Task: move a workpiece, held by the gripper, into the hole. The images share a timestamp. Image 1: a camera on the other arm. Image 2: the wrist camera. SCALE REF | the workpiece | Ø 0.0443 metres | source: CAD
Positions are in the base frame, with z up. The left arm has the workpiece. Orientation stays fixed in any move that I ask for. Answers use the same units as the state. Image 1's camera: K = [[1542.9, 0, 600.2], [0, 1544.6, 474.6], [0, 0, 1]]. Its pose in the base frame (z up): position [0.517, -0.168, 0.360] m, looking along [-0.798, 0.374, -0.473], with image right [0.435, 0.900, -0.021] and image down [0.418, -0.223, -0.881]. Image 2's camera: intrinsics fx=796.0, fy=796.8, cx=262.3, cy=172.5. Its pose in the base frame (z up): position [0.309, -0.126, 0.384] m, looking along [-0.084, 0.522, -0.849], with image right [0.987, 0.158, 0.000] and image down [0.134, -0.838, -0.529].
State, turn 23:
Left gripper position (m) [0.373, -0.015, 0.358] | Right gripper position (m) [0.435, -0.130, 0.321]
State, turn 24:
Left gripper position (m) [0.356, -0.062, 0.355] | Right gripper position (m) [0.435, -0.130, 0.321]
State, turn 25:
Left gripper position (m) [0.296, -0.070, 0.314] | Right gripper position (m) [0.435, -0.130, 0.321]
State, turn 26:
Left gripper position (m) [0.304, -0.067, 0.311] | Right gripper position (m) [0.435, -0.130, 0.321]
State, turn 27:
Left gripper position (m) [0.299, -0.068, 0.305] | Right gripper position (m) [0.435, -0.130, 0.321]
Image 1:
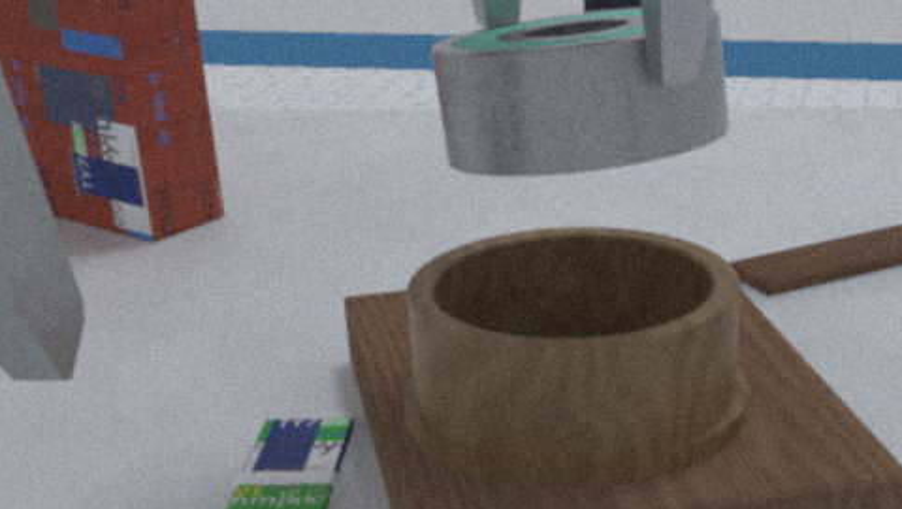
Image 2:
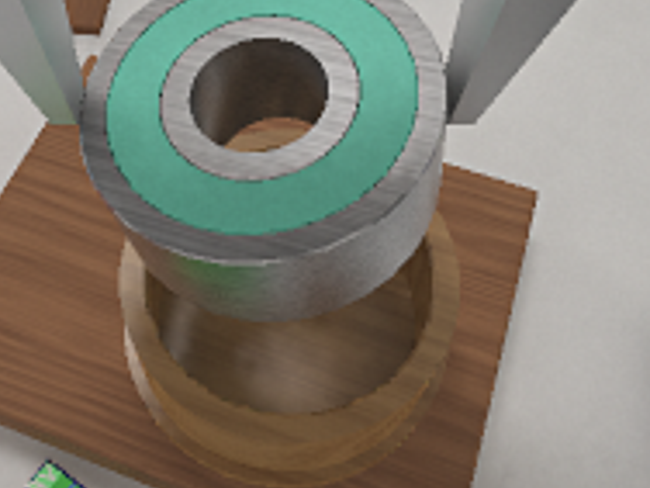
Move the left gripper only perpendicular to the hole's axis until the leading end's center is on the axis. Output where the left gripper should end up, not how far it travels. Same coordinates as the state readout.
[0.302, -0.073, 0.305]

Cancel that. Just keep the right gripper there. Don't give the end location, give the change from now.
[0.000, 0.000, 0.000]

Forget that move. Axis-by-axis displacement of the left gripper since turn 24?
[-0.057, -0.006, -0.050]
